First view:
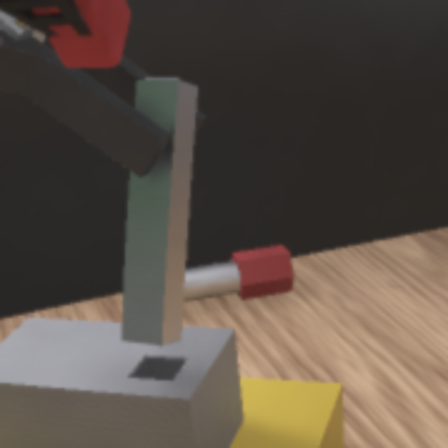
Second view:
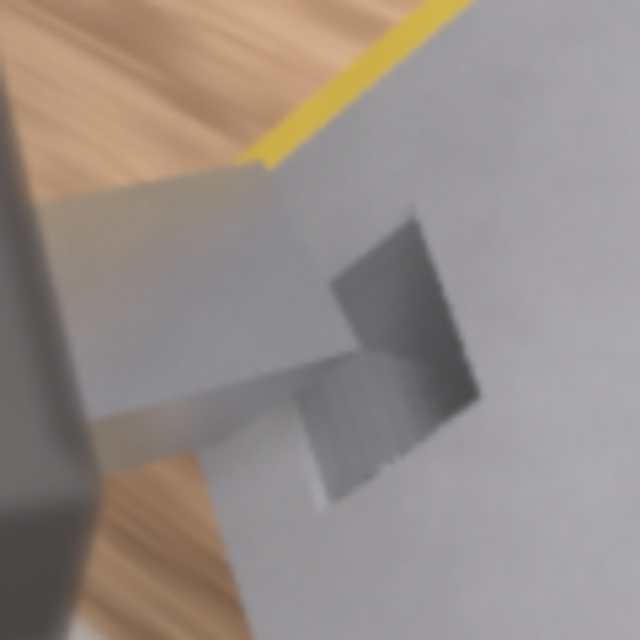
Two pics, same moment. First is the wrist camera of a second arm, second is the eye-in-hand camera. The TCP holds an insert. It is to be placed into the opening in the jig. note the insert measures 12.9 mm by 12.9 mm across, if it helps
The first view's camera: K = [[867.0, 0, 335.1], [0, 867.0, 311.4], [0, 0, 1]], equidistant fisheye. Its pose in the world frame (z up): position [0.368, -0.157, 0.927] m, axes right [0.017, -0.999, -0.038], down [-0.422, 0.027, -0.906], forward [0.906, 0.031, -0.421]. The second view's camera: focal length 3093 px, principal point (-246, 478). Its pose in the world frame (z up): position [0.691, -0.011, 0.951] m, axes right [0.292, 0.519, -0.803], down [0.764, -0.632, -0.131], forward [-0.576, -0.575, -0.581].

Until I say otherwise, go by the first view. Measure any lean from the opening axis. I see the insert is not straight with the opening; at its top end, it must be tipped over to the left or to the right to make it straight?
It must be tipped to the left.

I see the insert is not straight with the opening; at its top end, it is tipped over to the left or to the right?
It is tipped to the right.
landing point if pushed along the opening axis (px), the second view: (353, 329)
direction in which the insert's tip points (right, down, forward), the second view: [0.72, -0.18, 0.67]
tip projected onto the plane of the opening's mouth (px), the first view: (156, 371)

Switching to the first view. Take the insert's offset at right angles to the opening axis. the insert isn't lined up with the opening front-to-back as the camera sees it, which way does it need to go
back, away from the camera
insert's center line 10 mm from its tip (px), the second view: (137, 328)

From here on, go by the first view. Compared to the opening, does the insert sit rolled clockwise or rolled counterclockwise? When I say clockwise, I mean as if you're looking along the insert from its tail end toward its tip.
clockwise

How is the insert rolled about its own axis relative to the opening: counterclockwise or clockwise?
clockwise
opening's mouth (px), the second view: (365, 359)
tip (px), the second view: (241, 304)
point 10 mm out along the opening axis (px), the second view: (250, 334)
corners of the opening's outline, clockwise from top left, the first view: (146, 355), (187, 358), (171, 380), (129, 376)

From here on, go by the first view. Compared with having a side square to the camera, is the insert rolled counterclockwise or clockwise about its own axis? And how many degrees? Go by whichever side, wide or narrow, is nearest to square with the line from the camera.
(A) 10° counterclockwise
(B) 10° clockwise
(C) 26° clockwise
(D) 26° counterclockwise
C
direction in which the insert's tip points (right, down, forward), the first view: [-0.07, 0.99, 0.11]
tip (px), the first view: (151, 341)
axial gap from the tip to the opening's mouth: 9.8 mm
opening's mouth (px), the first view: (158, 367)

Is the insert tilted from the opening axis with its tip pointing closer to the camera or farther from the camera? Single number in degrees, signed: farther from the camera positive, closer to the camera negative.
-16

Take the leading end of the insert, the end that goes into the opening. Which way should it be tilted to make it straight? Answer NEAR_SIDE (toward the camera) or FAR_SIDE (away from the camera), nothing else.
FAR_SIDE

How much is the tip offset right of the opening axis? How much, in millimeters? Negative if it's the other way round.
-0.9
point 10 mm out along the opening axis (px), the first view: (154, 336)
